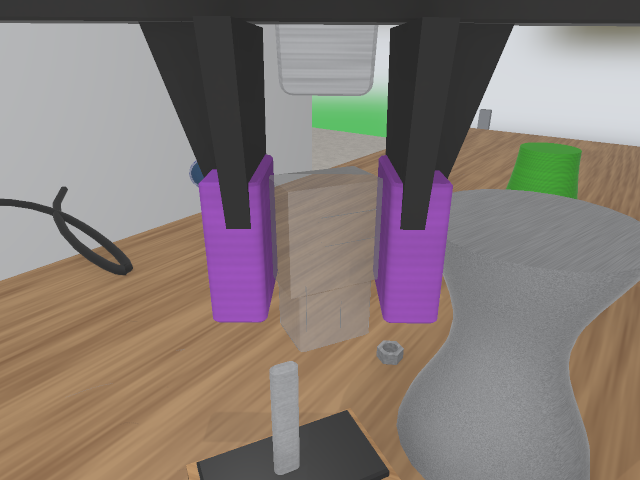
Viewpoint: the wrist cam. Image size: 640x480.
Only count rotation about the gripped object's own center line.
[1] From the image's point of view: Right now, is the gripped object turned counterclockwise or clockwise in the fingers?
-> Counterclockwise
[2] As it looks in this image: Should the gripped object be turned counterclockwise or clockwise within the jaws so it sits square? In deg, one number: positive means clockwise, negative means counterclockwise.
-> 26
